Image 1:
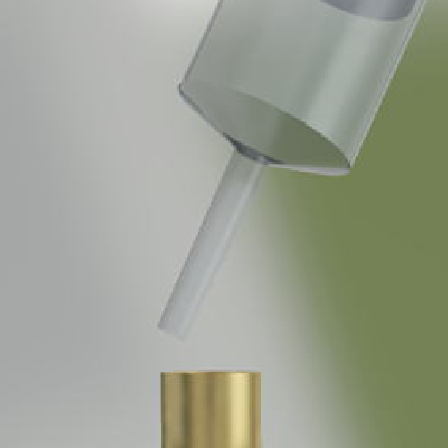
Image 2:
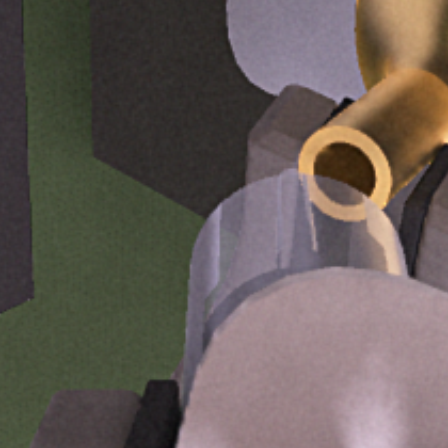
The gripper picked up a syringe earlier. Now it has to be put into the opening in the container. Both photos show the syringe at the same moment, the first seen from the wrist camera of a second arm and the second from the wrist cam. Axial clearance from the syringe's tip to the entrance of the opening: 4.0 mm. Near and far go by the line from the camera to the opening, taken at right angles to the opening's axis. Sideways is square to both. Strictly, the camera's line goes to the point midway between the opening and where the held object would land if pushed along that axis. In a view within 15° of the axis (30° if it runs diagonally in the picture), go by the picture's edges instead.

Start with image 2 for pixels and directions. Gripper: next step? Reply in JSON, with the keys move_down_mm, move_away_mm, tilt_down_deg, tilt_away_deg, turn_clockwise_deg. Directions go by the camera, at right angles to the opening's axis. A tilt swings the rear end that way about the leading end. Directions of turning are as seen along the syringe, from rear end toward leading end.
{"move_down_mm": 2.8, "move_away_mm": -3.2, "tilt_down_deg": -17, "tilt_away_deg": 19, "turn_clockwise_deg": 0}

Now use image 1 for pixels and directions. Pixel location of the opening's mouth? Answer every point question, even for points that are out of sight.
(211, 372)

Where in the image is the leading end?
(171, 334)

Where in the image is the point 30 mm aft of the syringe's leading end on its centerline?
(289, 74)

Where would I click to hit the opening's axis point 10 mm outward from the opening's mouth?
(210, 275)

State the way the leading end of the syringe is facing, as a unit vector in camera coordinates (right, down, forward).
[-0.41, 0.91, -0.06]

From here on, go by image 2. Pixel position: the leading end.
(292, 182)

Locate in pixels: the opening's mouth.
(344, 174)

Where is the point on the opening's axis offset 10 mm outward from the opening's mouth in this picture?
(306, 207)

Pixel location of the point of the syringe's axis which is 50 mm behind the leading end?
(307, 411)

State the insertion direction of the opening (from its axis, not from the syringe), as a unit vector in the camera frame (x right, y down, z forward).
[0.32, -0.43, 0.84]

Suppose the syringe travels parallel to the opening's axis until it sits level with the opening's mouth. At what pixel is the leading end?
(307, 170)

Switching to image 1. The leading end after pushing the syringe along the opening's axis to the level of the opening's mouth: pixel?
(171, 372)
